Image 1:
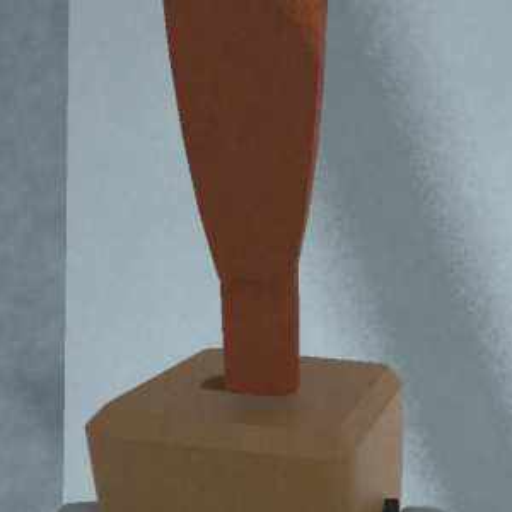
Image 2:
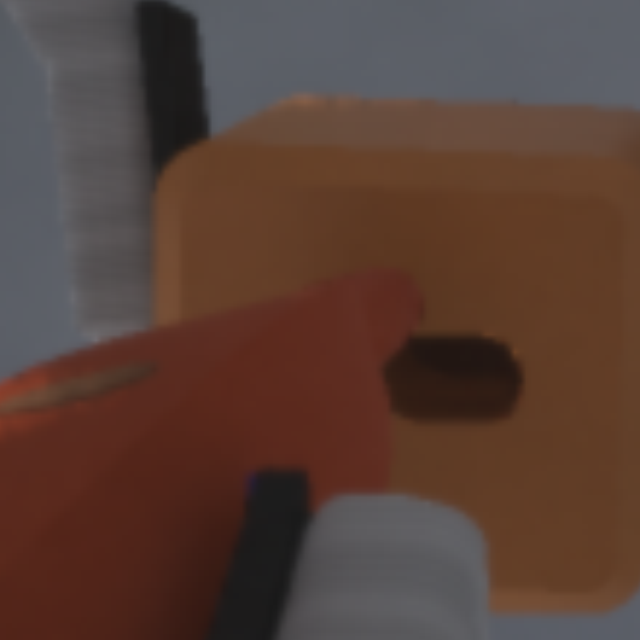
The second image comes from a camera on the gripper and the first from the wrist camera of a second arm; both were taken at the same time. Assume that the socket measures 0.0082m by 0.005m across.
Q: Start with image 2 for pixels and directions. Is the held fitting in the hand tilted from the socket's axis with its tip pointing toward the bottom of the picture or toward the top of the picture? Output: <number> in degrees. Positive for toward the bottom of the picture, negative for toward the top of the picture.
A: 0

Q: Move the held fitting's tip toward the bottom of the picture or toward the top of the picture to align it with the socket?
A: Down

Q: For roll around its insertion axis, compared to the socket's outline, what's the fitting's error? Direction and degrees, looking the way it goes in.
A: Counterclockwise 16°

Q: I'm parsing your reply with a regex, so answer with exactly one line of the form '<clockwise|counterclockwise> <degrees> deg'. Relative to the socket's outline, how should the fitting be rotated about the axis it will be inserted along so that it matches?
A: clockwise 16 deg
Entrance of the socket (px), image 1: (236,383)
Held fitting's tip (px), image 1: (262,388)
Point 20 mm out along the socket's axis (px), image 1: (221,197)
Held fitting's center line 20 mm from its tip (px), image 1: (257,191)
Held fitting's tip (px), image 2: (358,311)
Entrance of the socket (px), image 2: (448,379)
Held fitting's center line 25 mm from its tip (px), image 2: (240,416)
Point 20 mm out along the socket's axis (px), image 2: (392,472)
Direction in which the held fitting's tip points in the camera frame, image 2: [-0.01, -0.15, 0.99]
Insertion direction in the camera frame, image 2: [-0.05, -0.16, 0.99]
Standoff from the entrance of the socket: 1.3 mm
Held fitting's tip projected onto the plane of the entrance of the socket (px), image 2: (362,306)
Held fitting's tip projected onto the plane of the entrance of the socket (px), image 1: (263,399)
